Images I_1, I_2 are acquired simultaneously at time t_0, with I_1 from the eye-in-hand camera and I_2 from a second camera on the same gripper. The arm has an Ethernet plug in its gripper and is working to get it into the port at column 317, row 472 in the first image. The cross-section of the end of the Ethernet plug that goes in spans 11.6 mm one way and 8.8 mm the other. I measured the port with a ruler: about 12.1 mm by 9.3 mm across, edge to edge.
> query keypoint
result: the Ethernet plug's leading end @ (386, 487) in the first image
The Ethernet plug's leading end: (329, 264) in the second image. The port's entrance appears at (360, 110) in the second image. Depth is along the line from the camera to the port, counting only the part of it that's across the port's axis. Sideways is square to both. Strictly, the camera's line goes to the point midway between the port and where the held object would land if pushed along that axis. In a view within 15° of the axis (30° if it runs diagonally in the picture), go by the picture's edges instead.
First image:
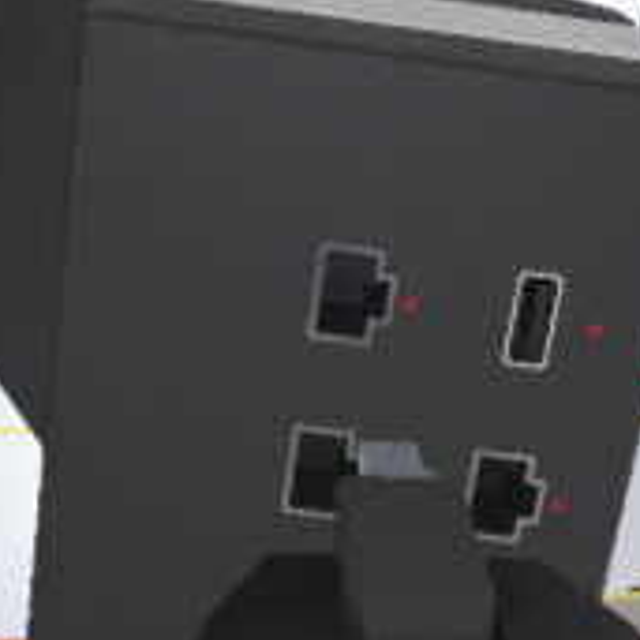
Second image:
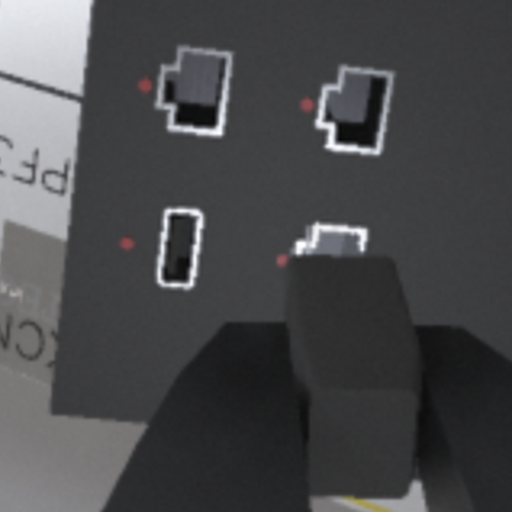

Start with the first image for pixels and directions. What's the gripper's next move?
Swing the Ethernet plug's tail end 2.1 degrees left, pivoting on its leading end. Roll it 6.4 degrees clockwise, as seen from its tail end. Shift the Ethernet plug 8.7 mm left and 12.4 mm farther from the camera. Then guide it straight in.
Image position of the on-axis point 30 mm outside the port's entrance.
(316, 574)
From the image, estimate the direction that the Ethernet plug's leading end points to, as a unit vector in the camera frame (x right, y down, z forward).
[0.00, -0.32, 0.95]
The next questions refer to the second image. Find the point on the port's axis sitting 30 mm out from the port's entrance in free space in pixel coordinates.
(389, 170)
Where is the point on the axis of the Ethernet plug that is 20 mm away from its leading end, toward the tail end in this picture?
(340, 330)
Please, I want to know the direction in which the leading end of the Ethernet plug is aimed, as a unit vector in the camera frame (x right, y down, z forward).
[0.00, -0.32, 0.95]
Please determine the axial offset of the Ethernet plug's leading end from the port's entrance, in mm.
32.2
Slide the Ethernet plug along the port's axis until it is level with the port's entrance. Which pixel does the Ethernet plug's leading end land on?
(307, 187)
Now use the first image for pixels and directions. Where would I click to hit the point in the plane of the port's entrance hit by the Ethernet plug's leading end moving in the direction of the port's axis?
(377, 388)
